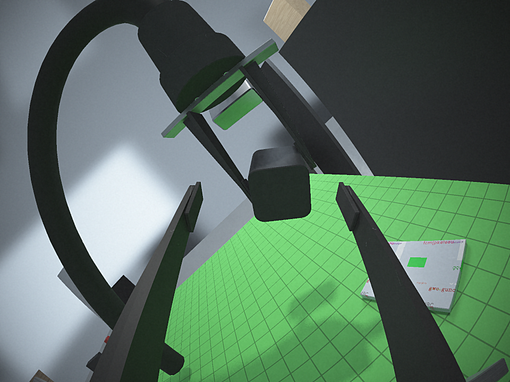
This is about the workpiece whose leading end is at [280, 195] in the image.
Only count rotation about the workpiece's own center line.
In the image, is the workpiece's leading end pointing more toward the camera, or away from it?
Toward
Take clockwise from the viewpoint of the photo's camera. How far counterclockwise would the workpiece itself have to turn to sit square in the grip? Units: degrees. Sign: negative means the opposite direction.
30
